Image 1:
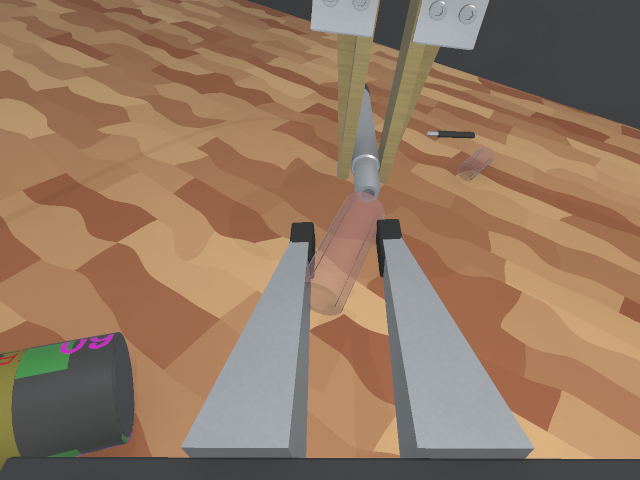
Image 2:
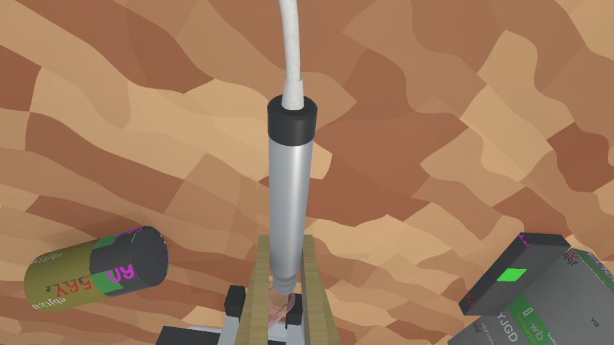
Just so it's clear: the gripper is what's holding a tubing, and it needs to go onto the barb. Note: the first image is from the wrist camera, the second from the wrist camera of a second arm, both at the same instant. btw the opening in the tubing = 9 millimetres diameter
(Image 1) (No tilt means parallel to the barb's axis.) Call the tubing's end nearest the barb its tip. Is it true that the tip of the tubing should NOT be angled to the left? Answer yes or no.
no

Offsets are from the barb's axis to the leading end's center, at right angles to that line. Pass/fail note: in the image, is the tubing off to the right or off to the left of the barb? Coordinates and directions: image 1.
Off to the left
